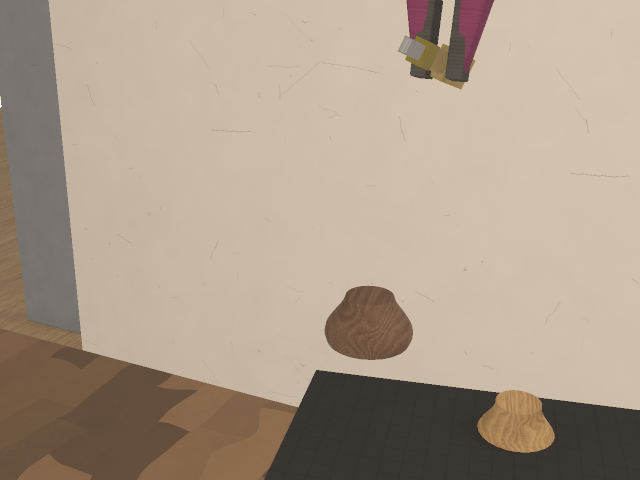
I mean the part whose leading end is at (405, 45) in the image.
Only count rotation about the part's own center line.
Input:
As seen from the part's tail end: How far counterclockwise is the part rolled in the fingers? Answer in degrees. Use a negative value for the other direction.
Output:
20
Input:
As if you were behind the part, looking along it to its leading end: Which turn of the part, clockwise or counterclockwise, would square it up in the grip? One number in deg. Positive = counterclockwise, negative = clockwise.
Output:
-20
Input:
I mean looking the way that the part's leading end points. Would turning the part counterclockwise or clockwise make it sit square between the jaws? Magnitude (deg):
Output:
20° clockwise
